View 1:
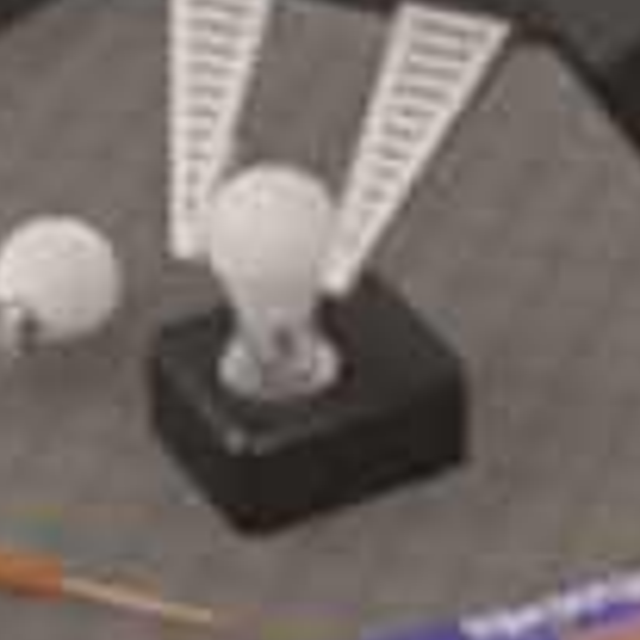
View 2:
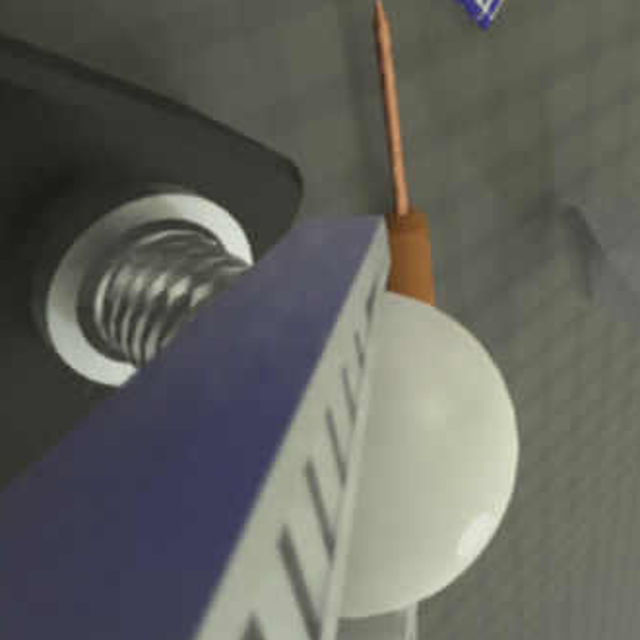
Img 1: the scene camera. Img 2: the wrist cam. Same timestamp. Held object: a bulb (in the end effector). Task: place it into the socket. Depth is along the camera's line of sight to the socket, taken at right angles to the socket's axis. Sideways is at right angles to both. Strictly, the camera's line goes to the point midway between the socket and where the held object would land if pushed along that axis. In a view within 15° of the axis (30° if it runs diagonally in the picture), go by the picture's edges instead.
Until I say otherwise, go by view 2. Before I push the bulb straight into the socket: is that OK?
Yes. It's lined up and straight, so guide it straight in.
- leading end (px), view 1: (278, 363)
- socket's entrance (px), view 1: (279, 363)
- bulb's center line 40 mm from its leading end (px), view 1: (271, 186)
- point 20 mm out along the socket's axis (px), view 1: (275, 276)
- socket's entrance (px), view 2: (160, 293)
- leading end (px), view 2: (163, 292)
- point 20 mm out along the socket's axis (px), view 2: (283, 390)
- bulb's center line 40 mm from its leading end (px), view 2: (460, 524)
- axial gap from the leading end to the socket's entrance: 0.2 mm
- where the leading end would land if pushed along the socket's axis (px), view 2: (162, 291)
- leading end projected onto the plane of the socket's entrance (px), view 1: (278, 363)
